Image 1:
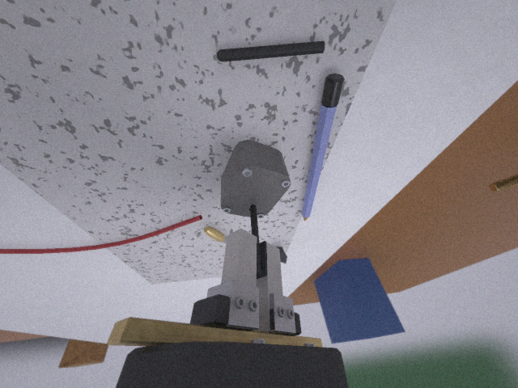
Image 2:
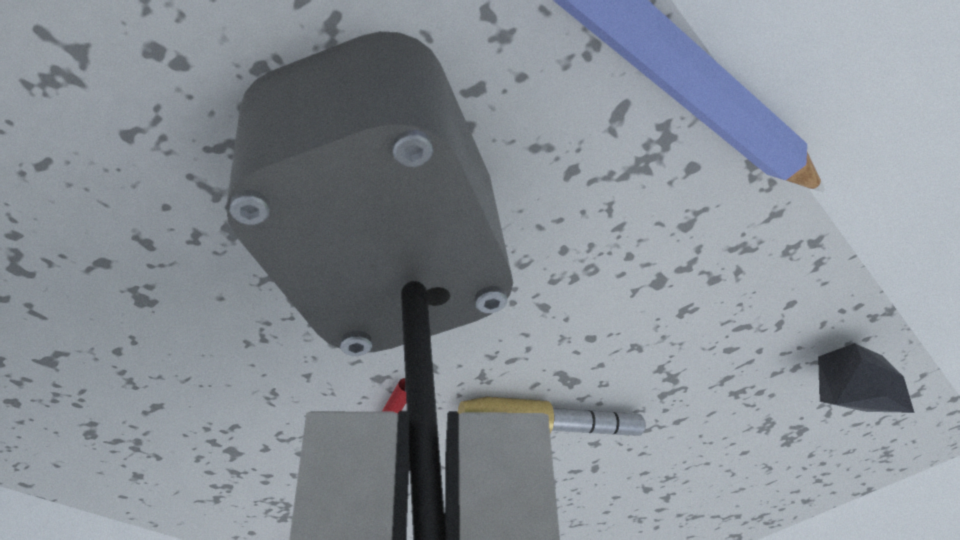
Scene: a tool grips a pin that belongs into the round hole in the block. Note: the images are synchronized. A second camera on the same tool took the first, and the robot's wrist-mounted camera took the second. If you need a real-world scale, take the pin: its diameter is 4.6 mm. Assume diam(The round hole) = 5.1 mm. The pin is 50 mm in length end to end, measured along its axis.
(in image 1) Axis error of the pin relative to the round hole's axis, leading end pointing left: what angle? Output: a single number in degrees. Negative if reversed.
-2
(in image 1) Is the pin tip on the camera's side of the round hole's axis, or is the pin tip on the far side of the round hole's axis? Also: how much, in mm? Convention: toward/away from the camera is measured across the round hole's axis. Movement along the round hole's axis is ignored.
Camera's side, 6 mm
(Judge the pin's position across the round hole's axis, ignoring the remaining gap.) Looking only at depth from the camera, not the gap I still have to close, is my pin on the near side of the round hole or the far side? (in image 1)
It's on the near side.
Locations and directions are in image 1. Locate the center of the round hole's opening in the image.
(252, 209)
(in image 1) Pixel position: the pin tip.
(253, 205)
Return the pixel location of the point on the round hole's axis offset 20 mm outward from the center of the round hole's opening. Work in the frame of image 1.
(255, 232)
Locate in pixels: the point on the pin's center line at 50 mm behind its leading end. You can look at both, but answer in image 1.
(258, 276)
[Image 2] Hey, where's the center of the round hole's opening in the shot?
(436, 296)
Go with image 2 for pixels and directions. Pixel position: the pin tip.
(413, 284)
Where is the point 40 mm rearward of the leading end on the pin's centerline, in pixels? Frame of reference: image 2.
(427, 497)
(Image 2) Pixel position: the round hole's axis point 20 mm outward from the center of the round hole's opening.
(447, 387)
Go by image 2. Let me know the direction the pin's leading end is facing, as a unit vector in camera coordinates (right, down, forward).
[-0.10, -0.73, 0.67]
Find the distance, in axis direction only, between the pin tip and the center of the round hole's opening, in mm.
1 mm
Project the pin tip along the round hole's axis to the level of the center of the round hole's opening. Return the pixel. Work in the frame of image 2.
(413, 280)
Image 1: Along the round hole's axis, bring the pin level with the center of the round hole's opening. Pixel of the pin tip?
(252, 204)
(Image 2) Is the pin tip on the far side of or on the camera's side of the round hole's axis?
Camera's side
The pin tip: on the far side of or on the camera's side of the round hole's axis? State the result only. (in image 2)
Camera's side
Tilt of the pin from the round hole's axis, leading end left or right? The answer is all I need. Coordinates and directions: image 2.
Right
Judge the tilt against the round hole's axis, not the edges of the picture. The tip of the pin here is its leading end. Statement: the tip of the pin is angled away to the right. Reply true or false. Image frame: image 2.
true
